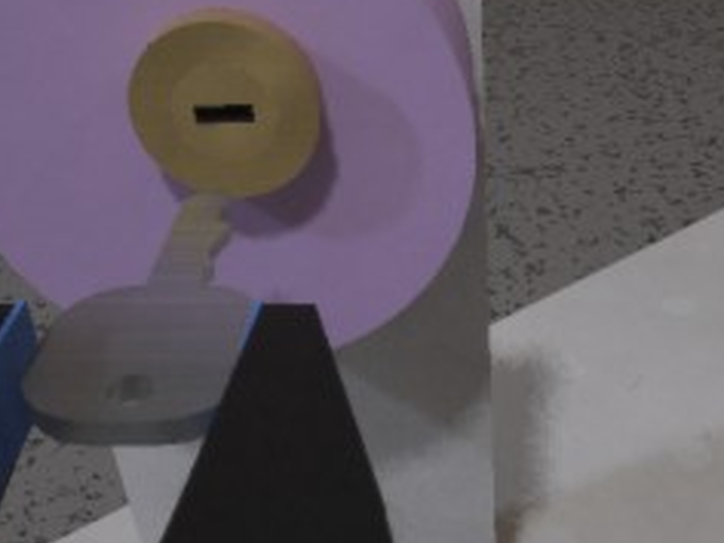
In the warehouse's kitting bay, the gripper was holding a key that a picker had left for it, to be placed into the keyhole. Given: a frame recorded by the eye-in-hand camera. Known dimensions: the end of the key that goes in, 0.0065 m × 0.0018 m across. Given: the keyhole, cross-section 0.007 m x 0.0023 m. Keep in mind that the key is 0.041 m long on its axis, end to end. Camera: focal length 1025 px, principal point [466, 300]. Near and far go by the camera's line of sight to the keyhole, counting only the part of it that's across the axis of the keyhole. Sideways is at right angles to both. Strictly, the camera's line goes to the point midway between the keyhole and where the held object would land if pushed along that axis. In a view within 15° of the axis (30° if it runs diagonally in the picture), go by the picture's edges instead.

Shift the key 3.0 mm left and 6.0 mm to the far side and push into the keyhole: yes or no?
No. That move goes the wrong way. Shift the key 3.0 mm left and 6.0 mm to the near side. Then slide it straight in.
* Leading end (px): [218, 195]
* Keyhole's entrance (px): [224, 114]
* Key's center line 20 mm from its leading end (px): [178, 292]
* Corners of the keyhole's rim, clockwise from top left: [192, 105], [252, 103], [255, 122], [196, 124]
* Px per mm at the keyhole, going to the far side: 7.5
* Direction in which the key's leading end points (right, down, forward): [0.00, -0.57, 0.82]
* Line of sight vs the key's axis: 32°
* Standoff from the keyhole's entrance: 7.7 mm
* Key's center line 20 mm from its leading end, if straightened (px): [179, 292]
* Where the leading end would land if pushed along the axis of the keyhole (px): [230, 165]
